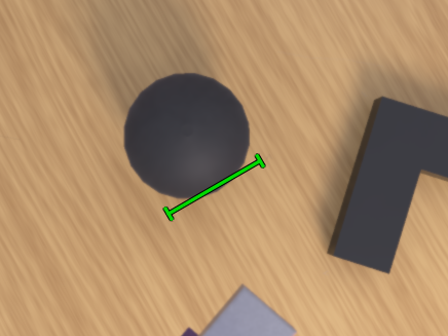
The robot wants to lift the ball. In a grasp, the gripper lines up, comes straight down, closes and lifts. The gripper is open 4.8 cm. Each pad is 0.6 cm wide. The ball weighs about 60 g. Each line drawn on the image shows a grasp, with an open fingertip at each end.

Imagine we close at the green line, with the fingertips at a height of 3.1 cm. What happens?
A finger catches its edge, and pushes it aside.
